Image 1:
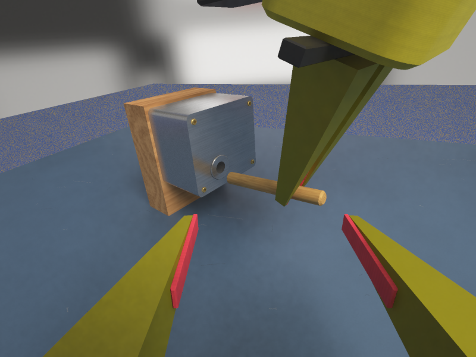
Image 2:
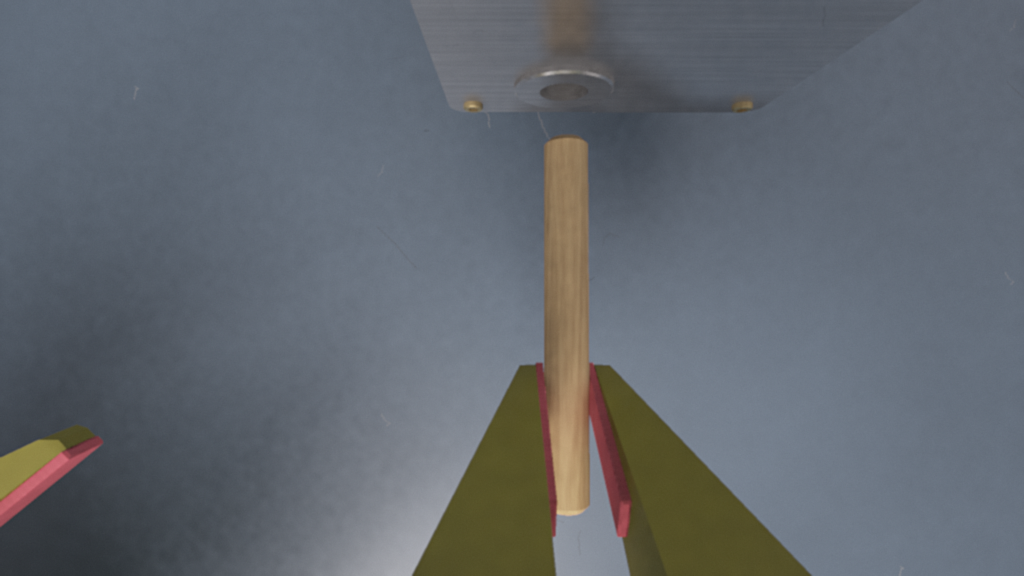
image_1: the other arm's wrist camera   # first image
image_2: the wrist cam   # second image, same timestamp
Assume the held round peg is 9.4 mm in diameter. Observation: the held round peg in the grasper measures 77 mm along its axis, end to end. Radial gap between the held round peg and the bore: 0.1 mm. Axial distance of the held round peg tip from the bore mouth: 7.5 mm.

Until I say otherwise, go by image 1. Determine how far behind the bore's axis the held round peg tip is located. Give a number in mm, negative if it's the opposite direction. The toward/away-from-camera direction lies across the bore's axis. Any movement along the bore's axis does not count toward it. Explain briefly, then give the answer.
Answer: Image 1: tip at (229, 177), bore at (220, 167)
Image 2: tip at (565, 140), bore at (563, 92)
Let g be the gap along the axis, d the offset away from image 1's camera, and s the offset downward in image 1
s ≈ 5.4 mm
In image 1 it looks 9.0 mm out along the axis: 0.75 g + 0.66 d - 0.01 s = 9.0
In image 2 it looks 0.5 mm across the axis (right is positive): 0.76 d - 0.65 s = 0.5
Solving: g = 7.4 mm, d = 5.3 mm
=> 5.3
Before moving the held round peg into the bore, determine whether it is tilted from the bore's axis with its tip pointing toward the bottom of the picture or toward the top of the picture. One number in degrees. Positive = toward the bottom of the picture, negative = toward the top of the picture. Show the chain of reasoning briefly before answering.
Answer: Tip at (229, 177)
50 mm back along its center line: (284, 189)
If it were straight, that would be at (285, 195)
The difference has a component of 5.6 px toward the top of the picture
At about 1.5 px/mm, that's 5.6 / 1.5 = 3.7 mm
Its back end leans asin(3.7 / 50) = 4° that way, so its tip points toward the bottom of the picture
=> 4
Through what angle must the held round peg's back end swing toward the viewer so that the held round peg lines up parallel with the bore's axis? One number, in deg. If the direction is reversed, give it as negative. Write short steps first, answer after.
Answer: Tip at (229, 177)
50 mm back along its center line: (284, 189)
If it were straight, that would be at (285, 195)
The difference has a component of 1.9 px toward the viewer
At about 0.69 px/mm, that's 1.9 / 0.69 = 2.8 mm
Its back end leans asin(2.8 / 50) = 3° that way, so its tip points away from the viewer
=> -3
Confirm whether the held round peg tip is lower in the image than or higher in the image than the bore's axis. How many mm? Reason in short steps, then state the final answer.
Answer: Tip at (229, 177), bore at (220, 167)
Gap along the axis ≈ 7.5 mm
Pushed straight in, it lands at (222, 175)
Its miss has a component of 6.8 px toward the bottom of the picture
Scale that way ≈ 1.27 px/mm
Offset = 6.8 / 1.27 = 5.4 mm
=> Lower, 5.4 mm
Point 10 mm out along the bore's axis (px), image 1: (230, 170)
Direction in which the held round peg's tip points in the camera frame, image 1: [-0.76, -0.16, 0.63]
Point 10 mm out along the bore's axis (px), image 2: (563, 142)
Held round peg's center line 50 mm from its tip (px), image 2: (566, 374)
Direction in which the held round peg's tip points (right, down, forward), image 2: [0.00, -1.00, 0.07]
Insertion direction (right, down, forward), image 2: [0.00, -1.00, -0.03]
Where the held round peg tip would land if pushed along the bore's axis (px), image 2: (566, 104)
